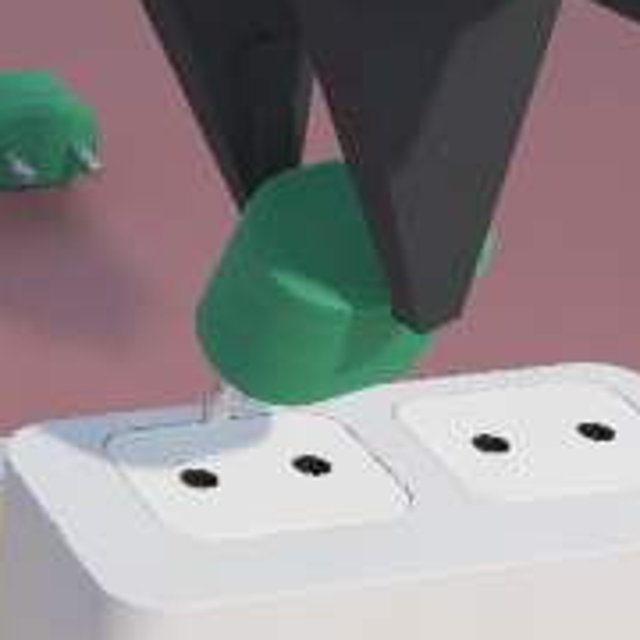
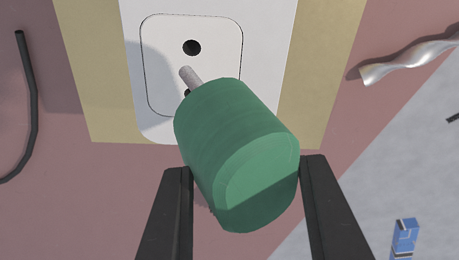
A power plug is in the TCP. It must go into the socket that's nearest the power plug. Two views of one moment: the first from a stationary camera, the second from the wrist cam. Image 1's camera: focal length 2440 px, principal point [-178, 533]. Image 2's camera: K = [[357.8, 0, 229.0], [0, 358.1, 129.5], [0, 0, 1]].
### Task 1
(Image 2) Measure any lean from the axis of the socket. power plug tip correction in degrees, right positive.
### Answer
27.5
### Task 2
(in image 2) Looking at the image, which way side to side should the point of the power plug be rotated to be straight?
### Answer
Right
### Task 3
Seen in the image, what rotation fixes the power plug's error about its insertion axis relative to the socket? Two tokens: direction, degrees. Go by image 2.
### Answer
clockwise 10.4
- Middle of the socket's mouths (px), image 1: [255, 472]
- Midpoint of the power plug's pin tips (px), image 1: [268, 399]
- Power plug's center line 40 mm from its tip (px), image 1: [364, 237]
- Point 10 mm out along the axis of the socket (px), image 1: [265, 415]
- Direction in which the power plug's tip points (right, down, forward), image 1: [-0.18, 0.51, 0.84]
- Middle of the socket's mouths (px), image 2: [192, 72]
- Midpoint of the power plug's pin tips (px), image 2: [190, 94]
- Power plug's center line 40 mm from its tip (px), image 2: [254, 181]
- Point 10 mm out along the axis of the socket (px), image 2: [190, 89]
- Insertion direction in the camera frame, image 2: [-0.01, -0.67, 0.74]
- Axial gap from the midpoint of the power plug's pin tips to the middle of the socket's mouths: 12.8 mm
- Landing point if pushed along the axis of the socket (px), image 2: [192, 72]
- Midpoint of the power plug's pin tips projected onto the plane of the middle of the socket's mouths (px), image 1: [256, 472]
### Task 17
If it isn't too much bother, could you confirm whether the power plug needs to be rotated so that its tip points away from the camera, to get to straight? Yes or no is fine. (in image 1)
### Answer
No
